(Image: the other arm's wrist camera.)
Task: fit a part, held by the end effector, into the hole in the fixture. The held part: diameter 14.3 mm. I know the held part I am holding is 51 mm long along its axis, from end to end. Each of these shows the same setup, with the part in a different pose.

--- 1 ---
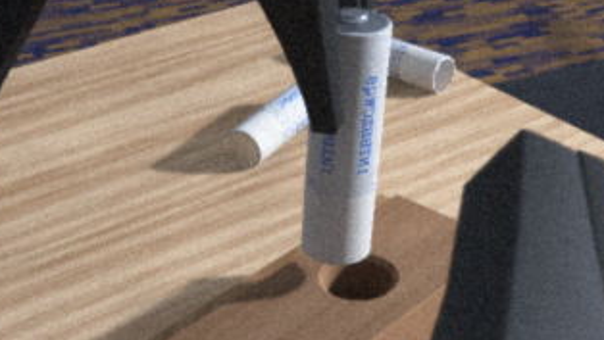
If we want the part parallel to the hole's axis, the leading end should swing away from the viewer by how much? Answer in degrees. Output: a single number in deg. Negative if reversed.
1
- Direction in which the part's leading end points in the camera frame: [-0.07, 0.86, 0.51]

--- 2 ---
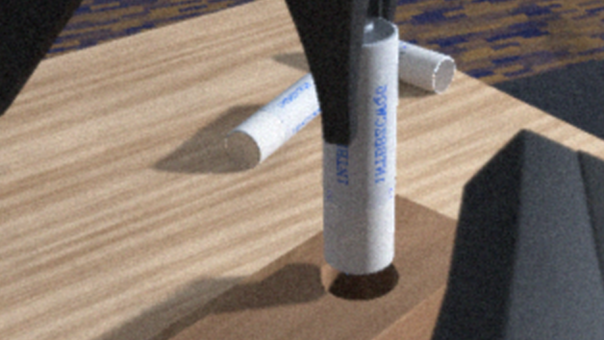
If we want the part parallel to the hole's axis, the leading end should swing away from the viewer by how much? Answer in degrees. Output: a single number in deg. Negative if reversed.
0
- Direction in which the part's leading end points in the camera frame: [0.01, 0.85, 0.53]

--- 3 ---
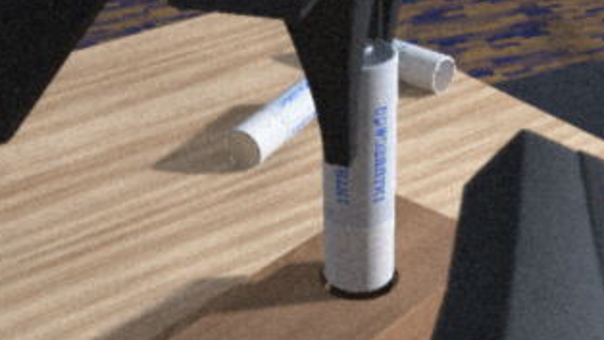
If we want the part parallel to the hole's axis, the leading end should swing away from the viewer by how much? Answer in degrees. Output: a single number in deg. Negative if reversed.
0
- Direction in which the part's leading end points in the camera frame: [0.01, 0.85, 0.53]

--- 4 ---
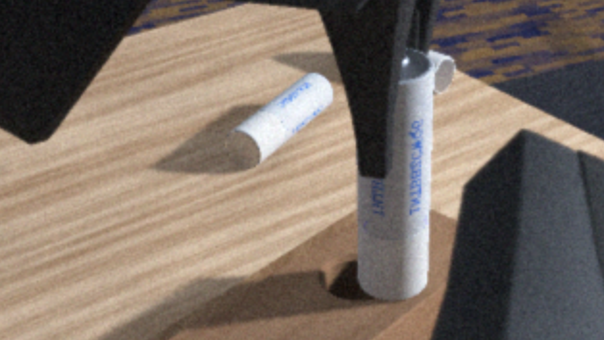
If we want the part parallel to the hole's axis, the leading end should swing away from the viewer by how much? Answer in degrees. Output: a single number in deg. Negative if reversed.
-3
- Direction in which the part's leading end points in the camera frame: [0.02, 0.82, 0.57]

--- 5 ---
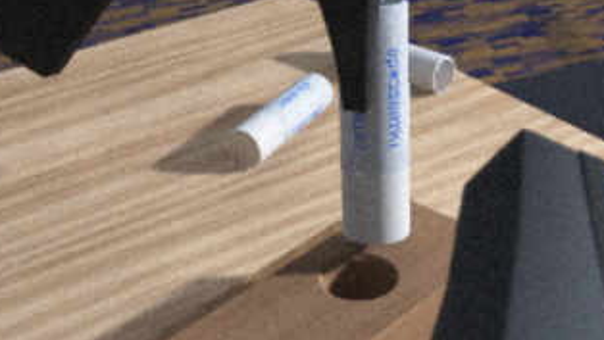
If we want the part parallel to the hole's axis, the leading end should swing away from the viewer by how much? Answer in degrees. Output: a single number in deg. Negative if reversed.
11
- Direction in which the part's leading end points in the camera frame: [0.03, 0.94, 0.35]

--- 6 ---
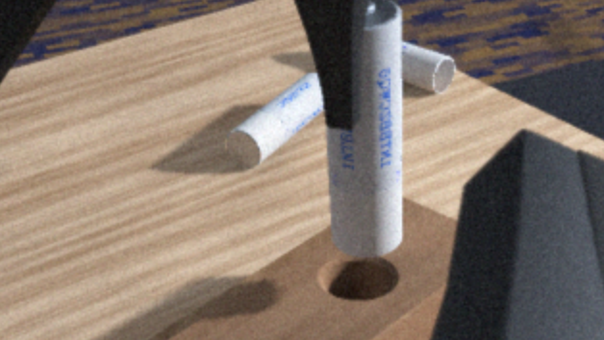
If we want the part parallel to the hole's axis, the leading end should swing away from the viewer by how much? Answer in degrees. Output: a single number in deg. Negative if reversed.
-3
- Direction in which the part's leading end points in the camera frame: [0.04, 0.81, 0.58]

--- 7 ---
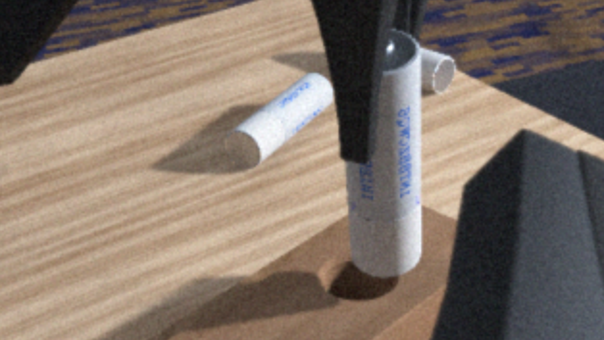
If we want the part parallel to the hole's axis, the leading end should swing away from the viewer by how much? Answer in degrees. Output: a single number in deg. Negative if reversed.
-11
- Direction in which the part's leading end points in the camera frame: [0.05, 0.73, 0.68]

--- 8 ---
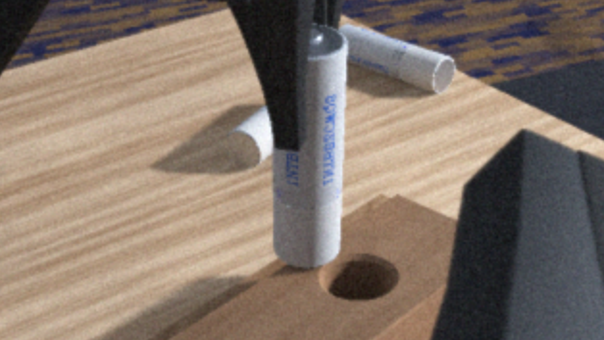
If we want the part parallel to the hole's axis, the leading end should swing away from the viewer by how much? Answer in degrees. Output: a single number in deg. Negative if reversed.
-4
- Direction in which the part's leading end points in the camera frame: [-0.03, 0.80, 0.59]
